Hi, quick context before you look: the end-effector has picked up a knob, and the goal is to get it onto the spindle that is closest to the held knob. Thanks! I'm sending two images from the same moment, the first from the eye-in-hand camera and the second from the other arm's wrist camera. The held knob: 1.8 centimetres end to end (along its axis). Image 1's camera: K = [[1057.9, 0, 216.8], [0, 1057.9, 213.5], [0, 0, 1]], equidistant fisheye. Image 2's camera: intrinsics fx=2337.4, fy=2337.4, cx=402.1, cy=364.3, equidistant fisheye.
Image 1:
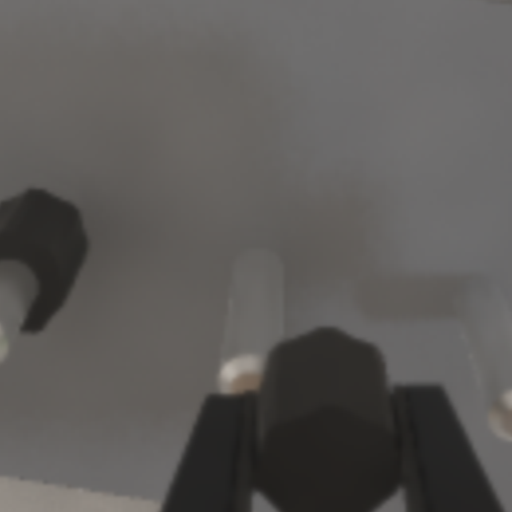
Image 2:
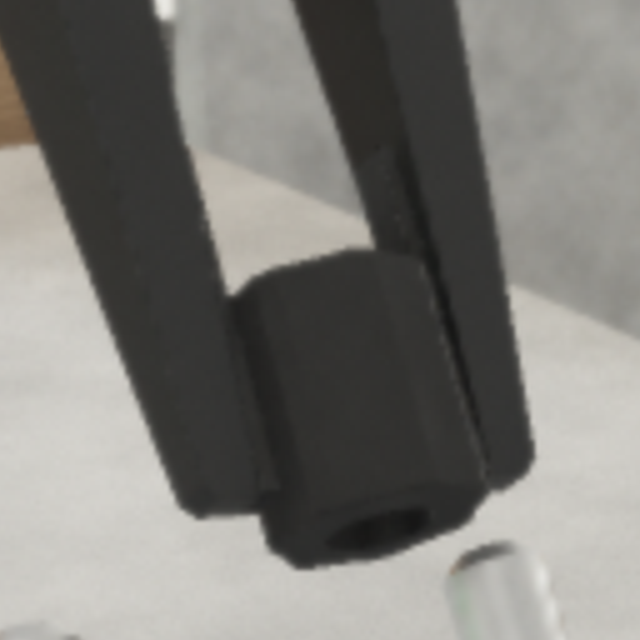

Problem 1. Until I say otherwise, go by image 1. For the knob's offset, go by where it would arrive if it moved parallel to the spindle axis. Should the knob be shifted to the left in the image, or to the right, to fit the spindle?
It should be shifted to the left.

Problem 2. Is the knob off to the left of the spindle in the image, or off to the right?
It's off to the right.

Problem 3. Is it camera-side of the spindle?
Yes.

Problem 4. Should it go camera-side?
No.

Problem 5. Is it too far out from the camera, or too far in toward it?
Too far in toward the camera, 2.0 mm.
